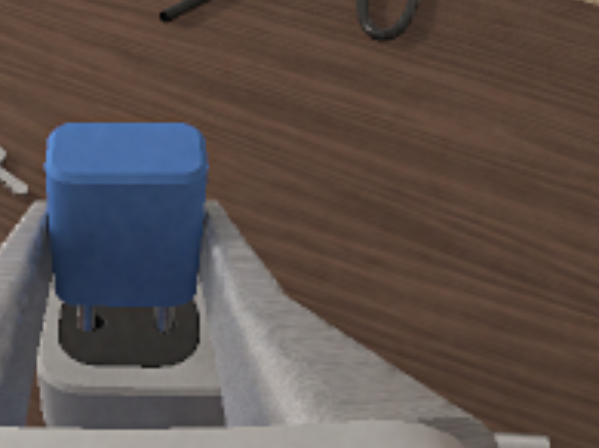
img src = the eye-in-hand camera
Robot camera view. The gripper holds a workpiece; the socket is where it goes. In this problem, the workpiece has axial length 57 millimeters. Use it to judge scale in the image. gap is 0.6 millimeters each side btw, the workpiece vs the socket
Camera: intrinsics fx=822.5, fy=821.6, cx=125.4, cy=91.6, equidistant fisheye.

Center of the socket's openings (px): [129, 322]
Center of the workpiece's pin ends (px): [125, 326]
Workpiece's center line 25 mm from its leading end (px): [125, 256]
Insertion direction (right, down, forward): [0.00, 0.84, 0.55]
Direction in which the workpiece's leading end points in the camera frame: [-0.01, 0.83, 0.56]
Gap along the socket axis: 12.1 mm
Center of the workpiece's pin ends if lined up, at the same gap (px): [129, 292]
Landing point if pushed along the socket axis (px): [125, 356]

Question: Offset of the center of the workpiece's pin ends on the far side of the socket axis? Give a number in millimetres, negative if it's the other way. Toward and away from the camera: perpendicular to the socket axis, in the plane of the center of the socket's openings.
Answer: -11.5

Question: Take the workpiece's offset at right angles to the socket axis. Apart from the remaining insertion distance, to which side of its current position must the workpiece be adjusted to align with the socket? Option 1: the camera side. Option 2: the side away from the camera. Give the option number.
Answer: 2

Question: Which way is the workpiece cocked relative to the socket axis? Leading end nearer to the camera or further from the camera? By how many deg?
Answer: 1° further

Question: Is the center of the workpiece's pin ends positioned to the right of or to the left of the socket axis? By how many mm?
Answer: 1.0 mm left
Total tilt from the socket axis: 1°
